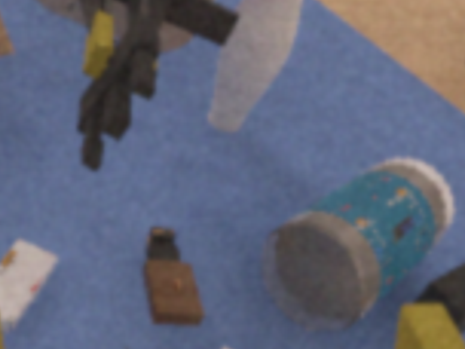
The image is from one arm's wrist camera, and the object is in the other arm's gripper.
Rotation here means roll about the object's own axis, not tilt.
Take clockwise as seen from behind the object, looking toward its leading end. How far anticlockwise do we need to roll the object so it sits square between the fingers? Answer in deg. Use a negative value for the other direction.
-10
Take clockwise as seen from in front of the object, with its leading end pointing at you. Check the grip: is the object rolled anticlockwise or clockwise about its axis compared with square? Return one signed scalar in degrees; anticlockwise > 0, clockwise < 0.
-10
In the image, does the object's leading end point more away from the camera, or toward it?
Toward
